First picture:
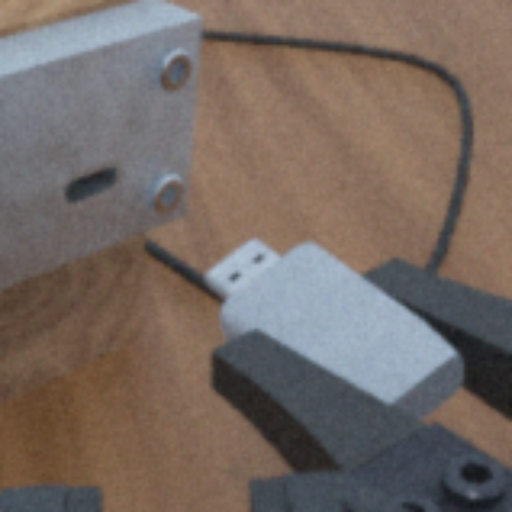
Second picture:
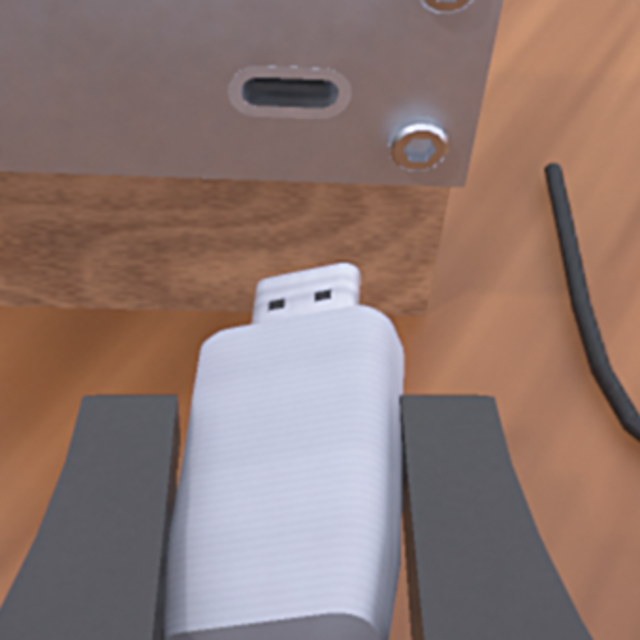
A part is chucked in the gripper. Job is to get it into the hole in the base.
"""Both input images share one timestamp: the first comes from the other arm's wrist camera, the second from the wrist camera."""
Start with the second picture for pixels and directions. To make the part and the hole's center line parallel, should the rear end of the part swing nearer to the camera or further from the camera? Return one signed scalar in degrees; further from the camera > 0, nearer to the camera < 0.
-2

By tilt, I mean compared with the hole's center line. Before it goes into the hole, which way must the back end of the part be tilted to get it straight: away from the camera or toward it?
The back end must be tilted 2° toward the camera.

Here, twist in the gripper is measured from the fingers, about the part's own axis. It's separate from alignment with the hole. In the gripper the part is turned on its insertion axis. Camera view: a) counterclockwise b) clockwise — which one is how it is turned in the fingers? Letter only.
a

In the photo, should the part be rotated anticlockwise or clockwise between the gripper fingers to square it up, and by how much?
It should be rotated 20° clockwise between the fingers.

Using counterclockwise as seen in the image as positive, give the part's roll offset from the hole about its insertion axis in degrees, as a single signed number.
24

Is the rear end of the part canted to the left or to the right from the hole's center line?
Left

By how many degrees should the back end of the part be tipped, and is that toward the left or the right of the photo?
7°, toward the right.
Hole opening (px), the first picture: (91, 184)
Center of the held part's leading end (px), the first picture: (231, 261)
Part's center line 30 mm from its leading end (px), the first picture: (408, 399)
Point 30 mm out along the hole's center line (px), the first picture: (257, 276)
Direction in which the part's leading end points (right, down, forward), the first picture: [-0.52, -0.57, 0.64]
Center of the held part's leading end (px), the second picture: (308, 280)
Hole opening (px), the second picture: (290, 92)
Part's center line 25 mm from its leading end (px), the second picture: (282, 561)
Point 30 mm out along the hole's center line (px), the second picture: (311, 319)
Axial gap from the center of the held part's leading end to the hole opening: 26 mm
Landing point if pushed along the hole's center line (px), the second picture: (290, 92)
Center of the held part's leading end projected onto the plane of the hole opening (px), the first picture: (92, 184)
